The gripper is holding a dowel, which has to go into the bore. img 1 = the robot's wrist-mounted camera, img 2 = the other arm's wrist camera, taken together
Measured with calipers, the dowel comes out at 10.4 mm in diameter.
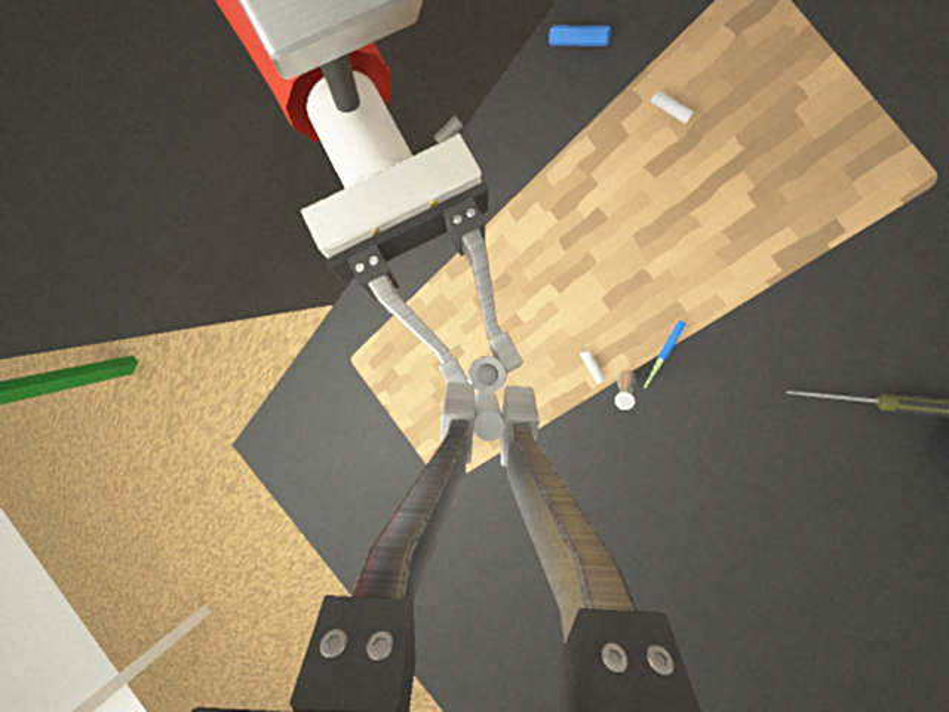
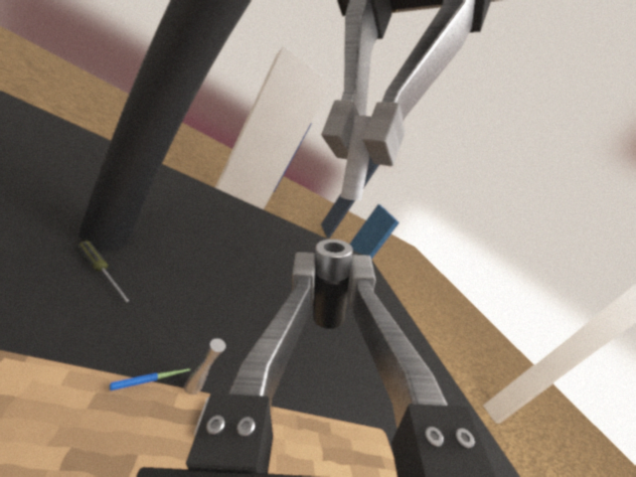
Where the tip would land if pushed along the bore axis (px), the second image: (346, 239)
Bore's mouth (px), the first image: (487, 374)
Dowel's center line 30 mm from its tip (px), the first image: (488, 420)
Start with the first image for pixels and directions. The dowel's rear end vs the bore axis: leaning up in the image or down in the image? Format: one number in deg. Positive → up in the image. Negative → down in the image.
-11
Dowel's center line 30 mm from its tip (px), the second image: (362, 134)
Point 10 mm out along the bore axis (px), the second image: (335, 229)
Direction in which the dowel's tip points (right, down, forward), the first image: [0.00, -0.11, 0.99]
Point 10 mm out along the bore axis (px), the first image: (488, 374)
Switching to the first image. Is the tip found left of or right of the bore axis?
Left
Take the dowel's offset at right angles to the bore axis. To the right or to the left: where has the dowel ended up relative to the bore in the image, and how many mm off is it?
To the left, 1.8 mm
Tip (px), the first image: (486, 400)
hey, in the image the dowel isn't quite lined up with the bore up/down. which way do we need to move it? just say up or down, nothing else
up
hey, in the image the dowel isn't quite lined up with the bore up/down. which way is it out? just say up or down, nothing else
down
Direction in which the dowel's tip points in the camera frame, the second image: [-0.15, 0.94, 0.31]
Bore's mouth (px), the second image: (334, 247)
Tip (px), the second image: (350, 198)
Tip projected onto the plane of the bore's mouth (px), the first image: (483, 398)
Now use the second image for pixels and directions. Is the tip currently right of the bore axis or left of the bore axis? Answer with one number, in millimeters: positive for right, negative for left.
+6.0
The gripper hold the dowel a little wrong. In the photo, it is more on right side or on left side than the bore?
Right side
